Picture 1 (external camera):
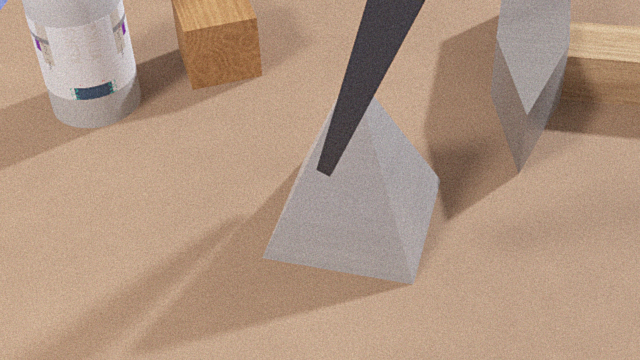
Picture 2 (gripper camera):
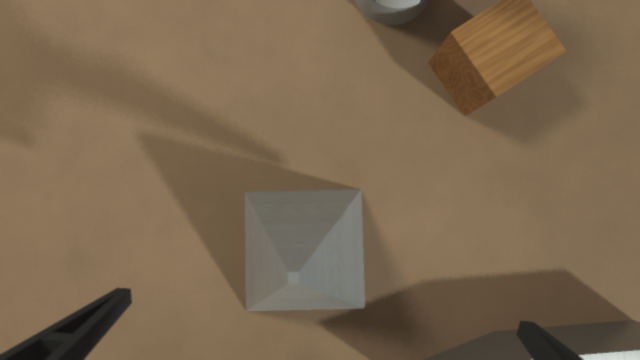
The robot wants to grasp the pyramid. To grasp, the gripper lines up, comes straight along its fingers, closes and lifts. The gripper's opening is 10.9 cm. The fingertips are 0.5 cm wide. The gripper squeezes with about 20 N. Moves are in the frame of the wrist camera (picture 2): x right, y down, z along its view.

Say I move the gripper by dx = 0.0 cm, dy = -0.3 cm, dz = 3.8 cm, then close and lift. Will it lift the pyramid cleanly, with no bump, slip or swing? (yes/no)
yes
